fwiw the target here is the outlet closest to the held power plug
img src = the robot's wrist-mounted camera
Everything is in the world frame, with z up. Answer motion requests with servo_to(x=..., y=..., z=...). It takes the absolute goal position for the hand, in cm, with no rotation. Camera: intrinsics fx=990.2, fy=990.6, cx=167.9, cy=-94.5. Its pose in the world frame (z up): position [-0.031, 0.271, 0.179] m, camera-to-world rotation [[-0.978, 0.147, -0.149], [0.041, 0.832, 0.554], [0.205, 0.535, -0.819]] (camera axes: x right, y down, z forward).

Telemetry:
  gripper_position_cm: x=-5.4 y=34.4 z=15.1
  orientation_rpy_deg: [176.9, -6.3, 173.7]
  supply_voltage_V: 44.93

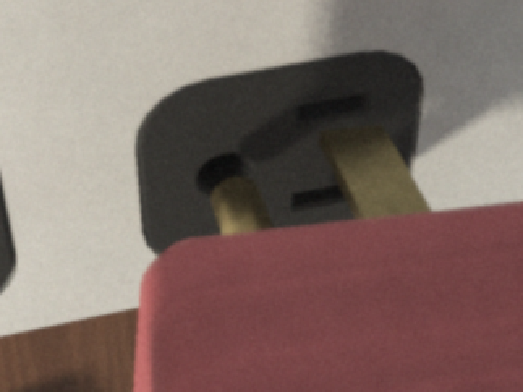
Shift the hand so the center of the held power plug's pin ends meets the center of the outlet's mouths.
servo_to(x=-5.4, y=34.4, z=14.8)
